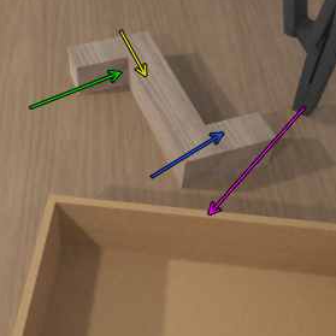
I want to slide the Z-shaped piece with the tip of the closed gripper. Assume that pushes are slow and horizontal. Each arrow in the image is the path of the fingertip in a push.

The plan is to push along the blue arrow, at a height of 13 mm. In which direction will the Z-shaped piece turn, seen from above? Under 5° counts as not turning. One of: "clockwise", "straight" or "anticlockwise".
anticlockwise
